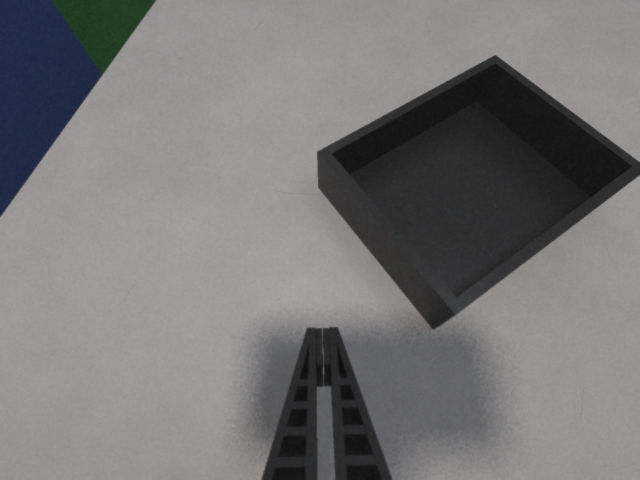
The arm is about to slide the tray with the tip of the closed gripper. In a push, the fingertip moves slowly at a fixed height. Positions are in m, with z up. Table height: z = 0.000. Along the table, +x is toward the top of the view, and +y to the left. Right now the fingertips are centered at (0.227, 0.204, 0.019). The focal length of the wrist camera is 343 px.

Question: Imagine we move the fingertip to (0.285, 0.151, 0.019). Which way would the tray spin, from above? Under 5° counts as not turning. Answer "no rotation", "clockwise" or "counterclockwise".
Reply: no rotation

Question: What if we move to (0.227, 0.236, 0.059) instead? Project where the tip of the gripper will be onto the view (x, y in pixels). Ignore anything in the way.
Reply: (172, 308)

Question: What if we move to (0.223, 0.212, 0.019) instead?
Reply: (299, 352)

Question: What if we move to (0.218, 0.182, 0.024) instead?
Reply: (397, 367)
